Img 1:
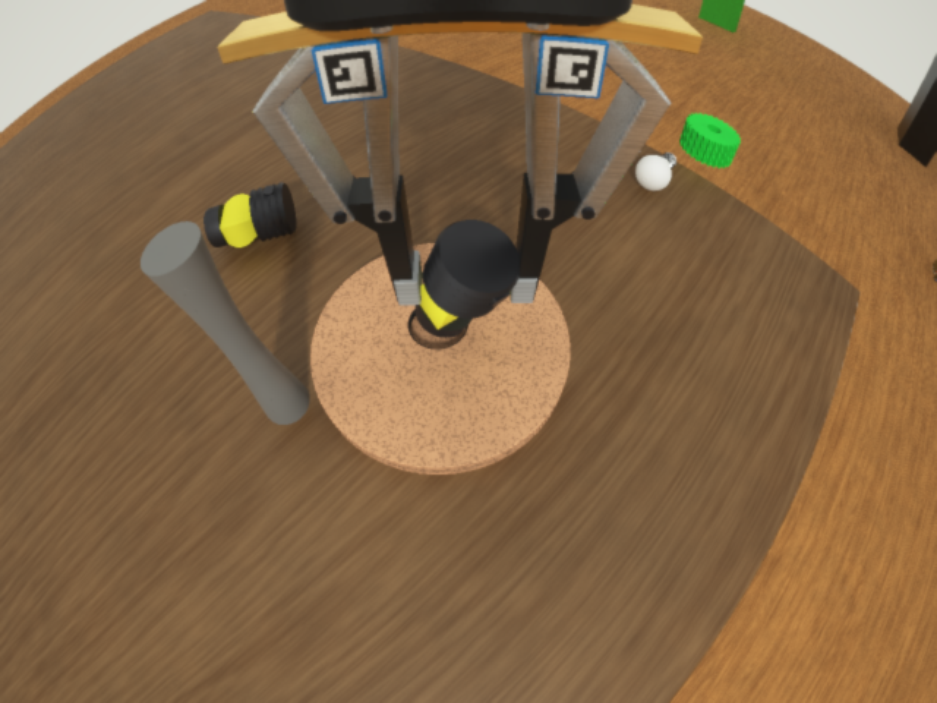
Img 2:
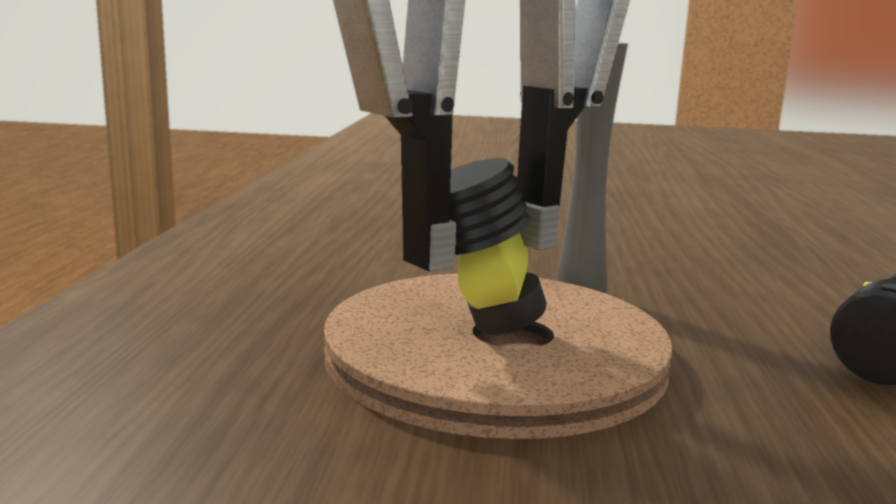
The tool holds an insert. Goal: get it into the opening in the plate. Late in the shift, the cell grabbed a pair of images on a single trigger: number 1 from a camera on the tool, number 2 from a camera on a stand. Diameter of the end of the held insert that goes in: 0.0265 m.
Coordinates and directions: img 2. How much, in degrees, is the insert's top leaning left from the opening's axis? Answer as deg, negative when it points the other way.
21
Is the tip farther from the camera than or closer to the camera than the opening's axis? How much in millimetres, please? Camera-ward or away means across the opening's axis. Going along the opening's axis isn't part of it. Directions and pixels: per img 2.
2.3 mm closer
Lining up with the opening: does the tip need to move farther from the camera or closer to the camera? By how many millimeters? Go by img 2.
2.3 mm farther
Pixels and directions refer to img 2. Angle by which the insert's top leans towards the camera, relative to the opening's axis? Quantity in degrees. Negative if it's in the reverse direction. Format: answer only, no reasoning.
6
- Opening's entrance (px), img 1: [438, 323]
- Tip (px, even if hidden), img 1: [441, 312]
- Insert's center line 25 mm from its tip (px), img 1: [457, 288]
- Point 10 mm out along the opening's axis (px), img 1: [436, 311]
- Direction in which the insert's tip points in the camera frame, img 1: [-0.29, 0.31, 0.90]
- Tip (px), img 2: [511, 315]
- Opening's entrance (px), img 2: [513, 332]
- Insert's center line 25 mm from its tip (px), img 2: [490, 253]
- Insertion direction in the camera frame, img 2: [-0.03, 0.96, 0.28]
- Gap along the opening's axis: 7.2 mm
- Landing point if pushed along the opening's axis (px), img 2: [510, 334]
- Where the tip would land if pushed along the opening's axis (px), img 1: [442, 321]
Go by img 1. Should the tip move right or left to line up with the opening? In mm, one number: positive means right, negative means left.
-2.3
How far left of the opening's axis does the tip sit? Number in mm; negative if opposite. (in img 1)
-2.3
